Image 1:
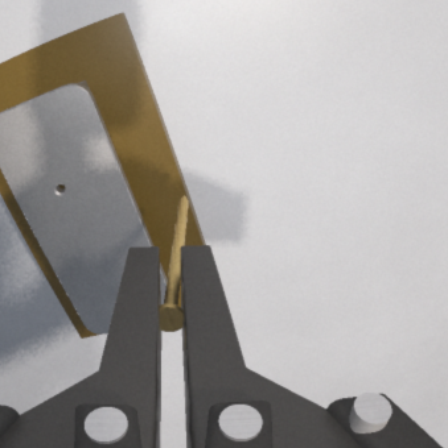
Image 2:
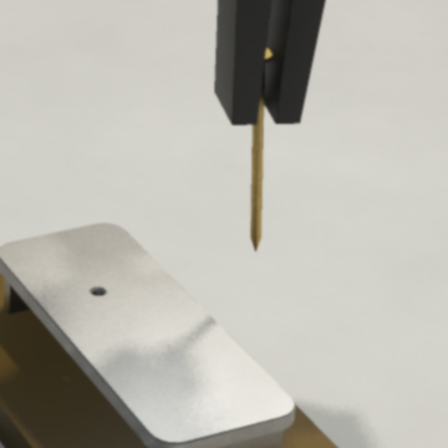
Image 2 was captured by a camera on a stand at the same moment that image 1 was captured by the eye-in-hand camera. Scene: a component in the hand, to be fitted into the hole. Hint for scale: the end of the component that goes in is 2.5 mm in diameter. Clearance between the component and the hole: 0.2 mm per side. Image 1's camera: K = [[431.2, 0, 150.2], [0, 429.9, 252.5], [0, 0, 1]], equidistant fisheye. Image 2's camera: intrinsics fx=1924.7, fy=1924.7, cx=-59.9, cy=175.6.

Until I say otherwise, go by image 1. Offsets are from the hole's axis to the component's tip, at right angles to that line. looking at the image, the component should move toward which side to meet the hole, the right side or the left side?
the left side

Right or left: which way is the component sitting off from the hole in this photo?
right

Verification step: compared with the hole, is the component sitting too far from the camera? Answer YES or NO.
NO

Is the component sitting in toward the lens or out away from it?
in

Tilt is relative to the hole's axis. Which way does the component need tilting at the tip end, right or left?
Left

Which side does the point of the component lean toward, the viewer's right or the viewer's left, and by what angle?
The viewer's right, 4.1°

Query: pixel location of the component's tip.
(184, 196)

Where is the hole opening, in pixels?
(60, 189)

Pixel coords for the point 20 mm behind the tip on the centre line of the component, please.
(179, 233)

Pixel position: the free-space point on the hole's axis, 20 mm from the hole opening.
(42, 221)

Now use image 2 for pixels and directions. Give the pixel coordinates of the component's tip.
(255, 251)

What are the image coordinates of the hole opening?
(98, 291)

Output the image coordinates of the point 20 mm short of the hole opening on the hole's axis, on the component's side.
(102, 214)

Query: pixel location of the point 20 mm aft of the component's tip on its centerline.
(257, 174)

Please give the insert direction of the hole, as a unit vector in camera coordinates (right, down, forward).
[-0.01, 0.87, 0.49]

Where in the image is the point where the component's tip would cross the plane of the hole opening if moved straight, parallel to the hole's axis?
(252, 282)

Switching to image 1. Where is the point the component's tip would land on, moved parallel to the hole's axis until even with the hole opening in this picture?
(183, 184)

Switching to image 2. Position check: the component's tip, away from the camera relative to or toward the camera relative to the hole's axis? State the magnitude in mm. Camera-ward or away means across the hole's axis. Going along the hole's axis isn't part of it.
9.6 mm away

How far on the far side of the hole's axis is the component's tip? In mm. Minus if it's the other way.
9.6
